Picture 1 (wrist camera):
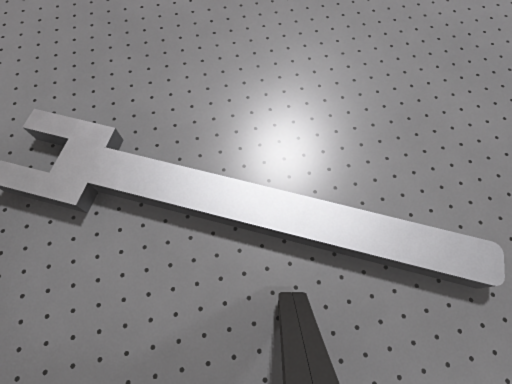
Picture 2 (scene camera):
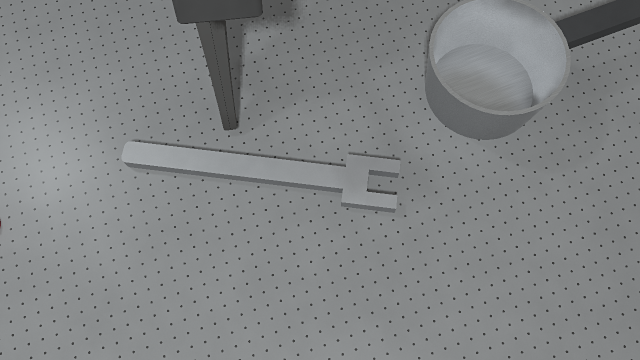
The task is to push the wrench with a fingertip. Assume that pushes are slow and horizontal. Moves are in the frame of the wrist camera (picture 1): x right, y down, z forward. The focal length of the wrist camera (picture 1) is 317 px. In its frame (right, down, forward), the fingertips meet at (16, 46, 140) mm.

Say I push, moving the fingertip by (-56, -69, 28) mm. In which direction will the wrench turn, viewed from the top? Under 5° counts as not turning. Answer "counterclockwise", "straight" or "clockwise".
straight

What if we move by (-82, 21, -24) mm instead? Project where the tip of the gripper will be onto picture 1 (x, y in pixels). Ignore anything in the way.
(74, 377)

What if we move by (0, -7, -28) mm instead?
(300, 303)
